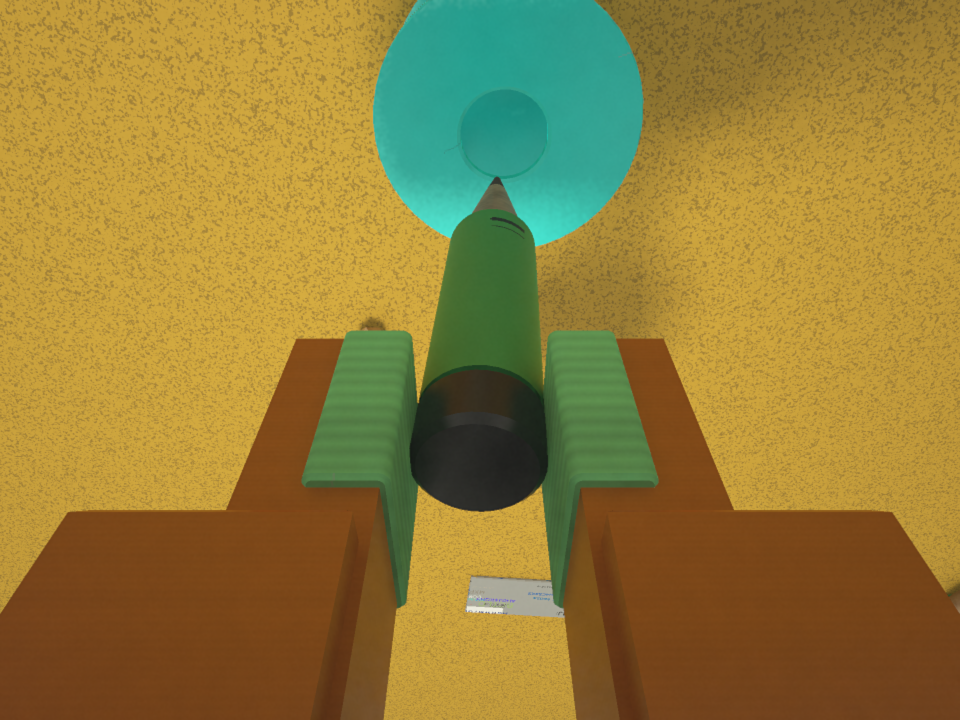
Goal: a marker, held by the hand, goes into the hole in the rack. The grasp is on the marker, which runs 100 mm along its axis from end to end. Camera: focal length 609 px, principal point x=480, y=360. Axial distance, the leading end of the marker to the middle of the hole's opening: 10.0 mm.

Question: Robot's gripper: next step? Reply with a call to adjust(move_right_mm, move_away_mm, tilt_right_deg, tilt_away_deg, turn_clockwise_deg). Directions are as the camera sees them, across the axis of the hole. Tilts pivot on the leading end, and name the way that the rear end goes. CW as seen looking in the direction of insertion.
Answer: adjust(2.7, -7.3, 3, 1, 0)
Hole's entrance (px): x=504, y=137
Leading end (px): x=497, y=179
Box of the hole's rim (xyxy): [460, 90, 548, 179]
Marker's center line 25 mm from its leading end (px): x=494, y=220
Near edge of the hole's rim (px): x=500, y=90
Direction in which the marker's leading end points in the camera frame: [0.05, -0.59, 0.80]
